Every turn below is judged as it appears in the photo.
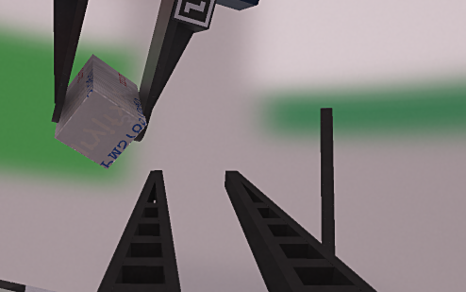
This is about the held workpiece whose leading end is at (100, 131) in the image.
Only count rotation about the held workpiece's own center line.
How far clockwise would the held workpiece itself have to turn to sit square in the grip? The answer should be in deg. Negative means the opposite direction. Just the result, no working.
-22
